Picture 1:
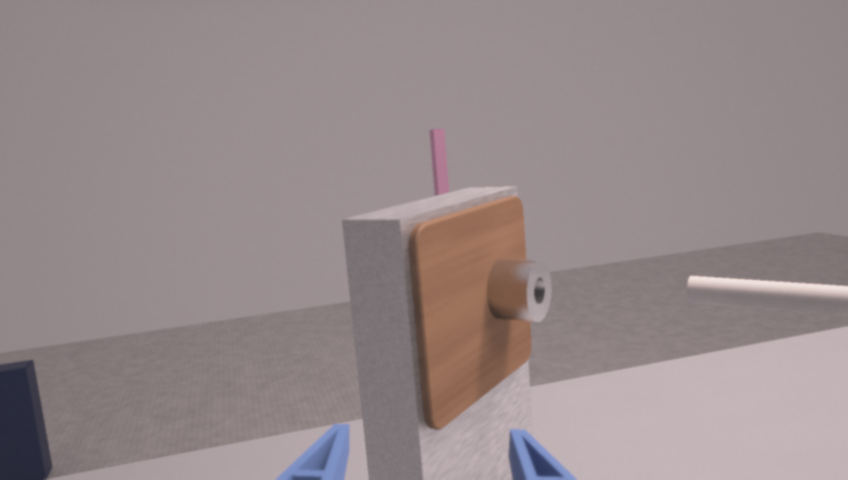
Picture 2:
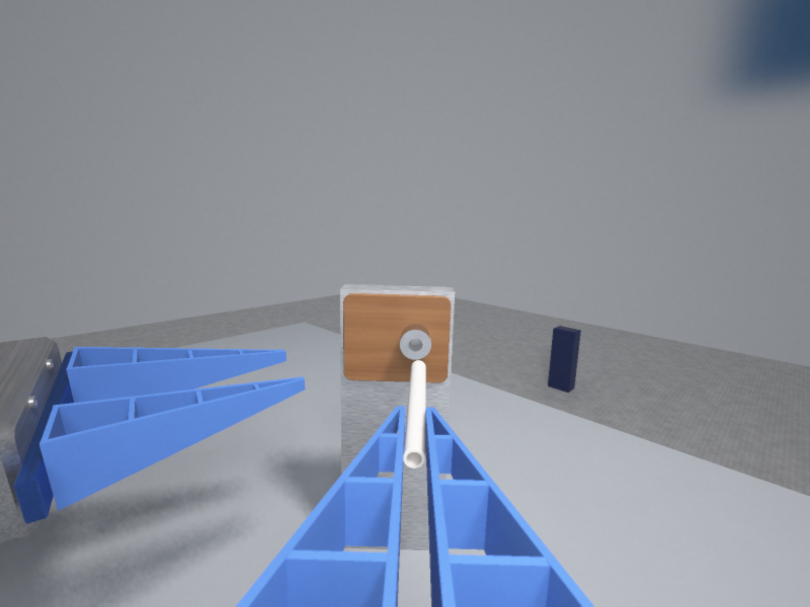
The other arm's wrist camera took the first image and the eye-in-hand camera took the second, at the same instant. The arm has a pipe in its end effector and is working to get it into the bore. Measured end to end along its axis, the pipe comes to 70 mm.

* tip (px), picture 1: (690, 289)
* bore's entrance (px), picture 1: (539, 291)
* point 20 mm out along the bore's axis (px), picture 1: (609, 295)
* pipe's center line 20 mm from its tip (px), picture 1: (778, 296)
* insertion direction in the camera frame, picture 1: [-0.85, -0.01, 0.53]
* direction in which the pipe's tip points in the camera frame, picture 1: [-0.83, -0.04, 0.55]
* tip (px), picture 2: (418, 367)
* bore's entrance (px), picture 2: (415, 344)
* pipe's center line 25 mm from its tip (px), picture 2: (417, 391)
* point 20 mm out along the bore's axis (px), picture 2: (415, 357)
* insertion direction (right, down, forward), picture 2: [0.01, -0.20, 0.98]
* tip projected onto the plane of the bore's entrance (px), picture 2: (417, 340)
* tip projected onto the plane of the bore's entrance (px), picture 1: (540, 282)

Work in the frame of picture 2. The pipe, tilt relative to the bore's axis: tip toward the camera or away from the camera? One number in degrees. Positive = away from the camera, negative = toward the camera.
-1

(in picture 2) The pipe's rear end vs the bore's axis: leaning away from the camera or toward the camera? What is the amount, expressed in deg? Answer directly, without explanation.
away, 1°

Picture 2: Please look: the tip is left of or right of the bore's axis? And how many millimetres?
right, 1.3 mm

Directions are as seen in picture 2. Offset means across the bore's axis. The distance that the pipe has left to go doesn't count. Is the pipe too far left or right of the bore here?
right

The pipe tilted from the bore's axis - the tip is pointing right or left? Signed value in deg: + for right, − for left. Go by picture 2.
2

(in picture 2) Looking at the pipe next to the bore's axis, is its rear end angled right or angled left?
left

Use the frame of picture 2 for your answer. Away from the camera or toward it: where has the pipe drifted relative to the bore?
Toward it

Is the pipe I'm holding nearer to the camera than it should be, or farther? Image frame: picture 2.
It's nearer than it should be.

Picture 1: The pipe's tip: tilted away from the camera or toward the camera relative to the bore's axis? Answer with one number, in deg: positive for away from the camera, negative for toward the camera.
1
